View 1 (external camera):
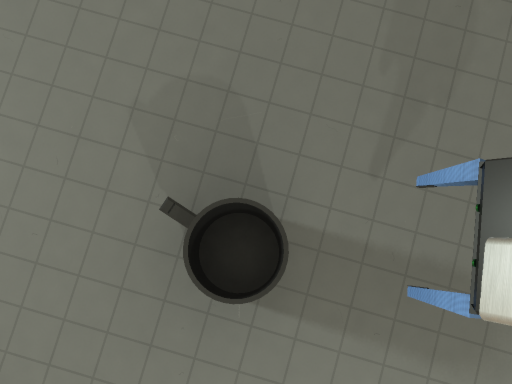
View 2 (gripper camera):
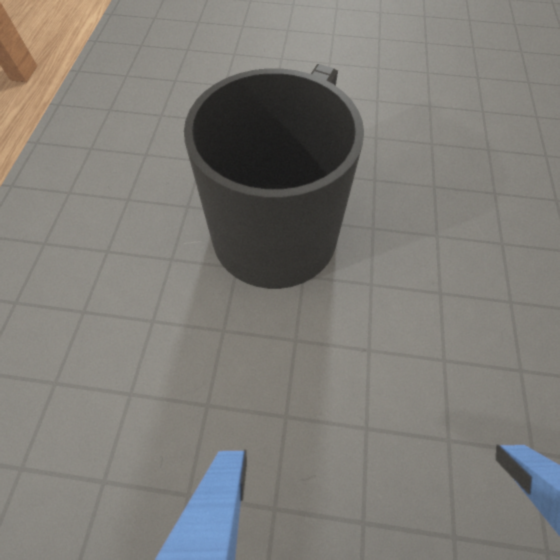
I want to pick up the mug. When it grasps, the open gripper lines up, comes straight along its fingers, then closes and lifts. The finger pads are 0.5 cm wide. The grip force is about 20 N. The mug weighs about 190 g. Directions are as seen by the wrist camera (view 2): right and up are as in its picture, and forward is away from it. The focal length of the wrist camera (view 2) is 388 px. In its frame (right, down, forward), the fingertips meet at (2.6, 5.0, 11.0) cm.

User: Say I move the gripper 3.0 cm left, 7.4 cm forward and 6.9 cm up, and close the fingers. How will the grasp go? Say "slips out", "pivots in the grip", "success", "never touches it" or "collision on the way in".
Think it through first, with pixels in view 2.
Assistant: Open fingertips: (195, 239) and (345, 237)
Their height above the table: 4.0 cm
Way in: clear.
The fingers overlap it by 1.6 cm from their tips.
They meet a corner or a slope.
That's too steep for friction to hold.
Answer: slips out

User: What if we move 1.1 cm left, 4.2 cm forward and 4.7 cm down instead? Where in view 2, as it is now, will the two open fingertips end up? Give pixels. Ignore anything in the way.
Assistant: (228, 528) and (409, 523)
